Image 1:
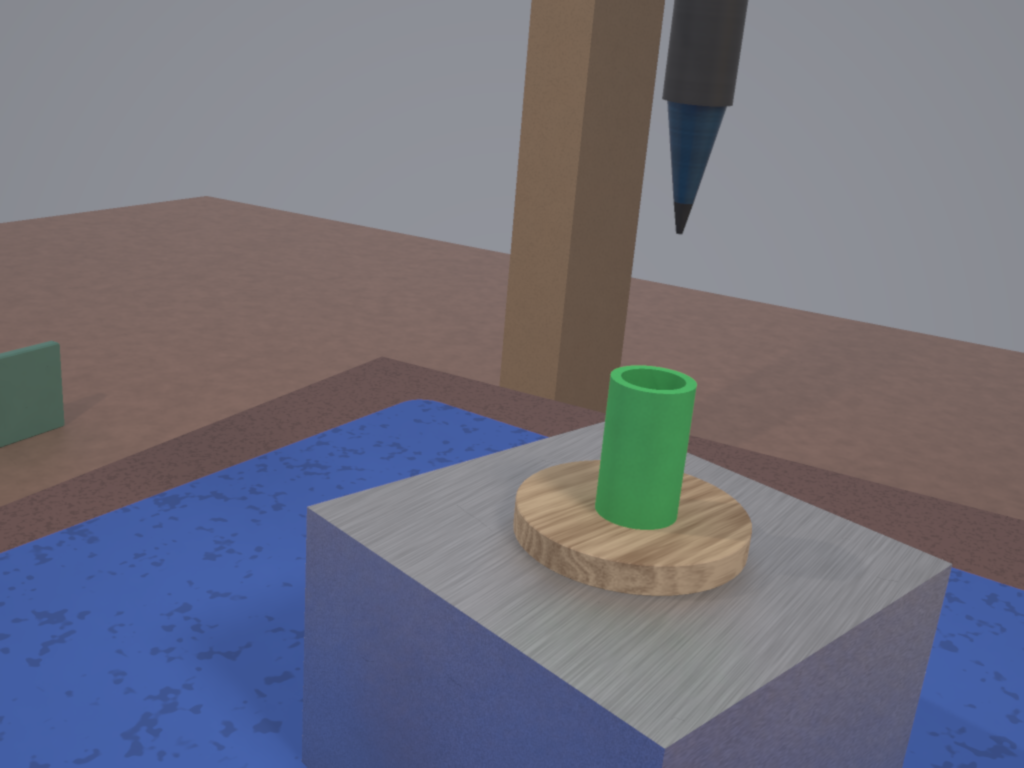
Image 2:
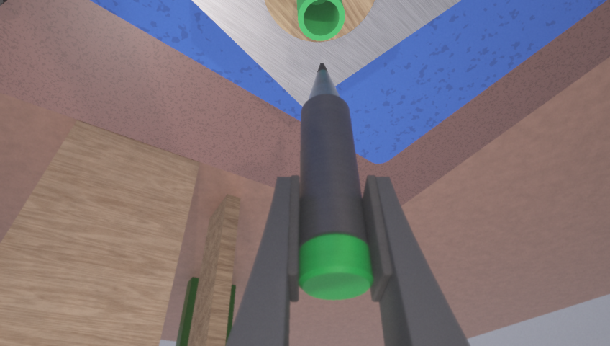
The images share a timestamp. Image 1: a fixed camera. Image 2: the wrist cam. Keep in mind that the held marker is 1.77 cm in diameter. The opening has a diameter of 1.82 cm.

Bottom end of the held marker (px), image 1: (679, 233)
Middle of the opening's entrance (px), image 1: (653, 379)
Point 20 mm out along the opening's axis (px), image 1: (662, 309)
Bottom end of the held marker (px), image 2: (322, 64)
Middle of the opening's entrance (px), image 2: (321, 18)
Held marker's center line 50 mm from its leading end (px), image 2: (327, 145)
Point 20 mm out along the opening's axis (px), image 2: (324, 37)
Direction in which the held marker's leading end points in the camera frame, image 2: [0.00, -0.75, 0.66]
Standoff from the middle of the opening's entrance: 41.5 mm
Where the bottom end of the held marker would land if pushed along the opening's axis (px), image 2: (315, 20)
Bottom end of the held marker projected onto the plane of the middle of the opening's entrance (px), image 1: (659, 382)
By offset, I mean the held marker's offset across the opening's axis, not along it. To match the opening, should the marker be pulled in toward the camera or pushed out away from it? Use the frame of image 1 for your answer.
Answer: Pushed out
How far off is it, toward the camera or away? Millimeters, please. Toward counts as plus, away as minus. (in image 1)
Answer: +2.5 mm
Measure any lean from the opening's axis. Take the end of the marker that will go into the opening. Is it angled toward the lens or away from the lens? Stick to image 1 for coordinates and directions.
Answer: Away from the lens
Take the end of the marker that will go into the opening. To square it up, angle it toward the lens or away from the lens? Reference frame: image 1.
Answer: Toward the lens
